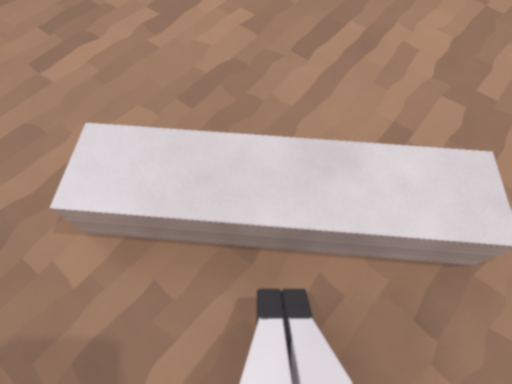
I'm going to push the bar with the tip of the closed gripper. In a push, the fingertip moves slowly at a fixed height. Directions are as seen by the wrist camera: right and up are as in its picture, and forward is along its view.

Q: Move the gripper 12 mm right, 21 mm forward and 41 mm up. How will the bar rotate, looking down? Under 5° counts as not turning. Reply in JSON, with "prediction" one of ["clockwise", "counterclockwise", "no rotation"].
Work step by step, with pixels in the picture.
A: The push goes from (280, 303) to (304, 195).
In the picture, it goes mostly up.
The center of mass is at (279, 194).
The push's line passes right of the center of mass.
Pushing up, right of the center of mass, turns it counterclockwise.
Answer: {"prediction": "counterclockwise"}

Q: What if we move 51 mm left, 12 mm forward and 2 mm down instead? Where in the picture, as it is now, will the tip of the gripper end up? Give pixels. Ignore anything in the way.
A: (158, 298)

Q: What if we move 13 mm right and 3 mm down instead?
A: (313, 310)
